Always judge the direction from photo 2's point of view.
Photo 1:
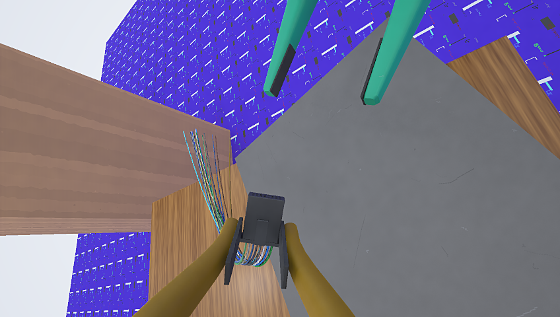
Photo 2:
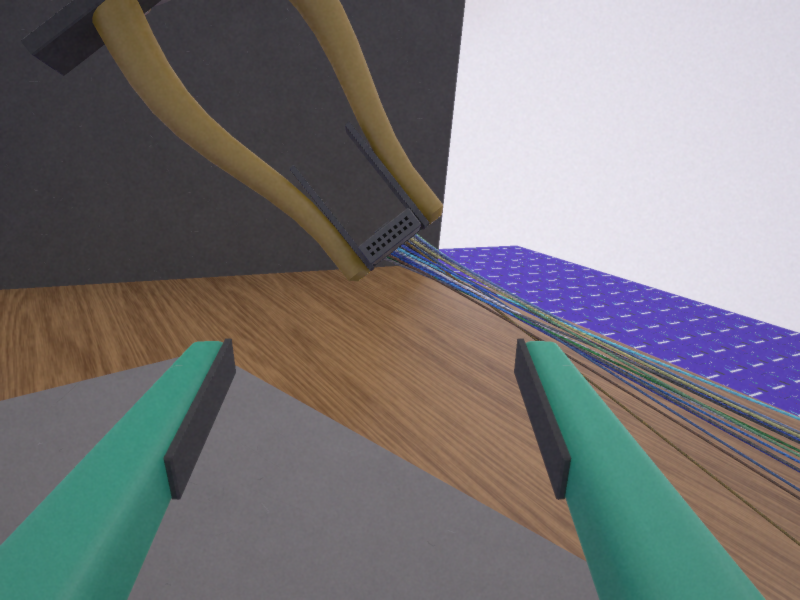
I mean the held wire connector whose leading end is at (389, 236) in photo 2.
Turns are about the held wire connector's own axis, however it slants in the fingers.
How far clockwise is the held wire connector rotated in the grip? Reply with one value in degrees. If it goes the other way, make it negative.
0
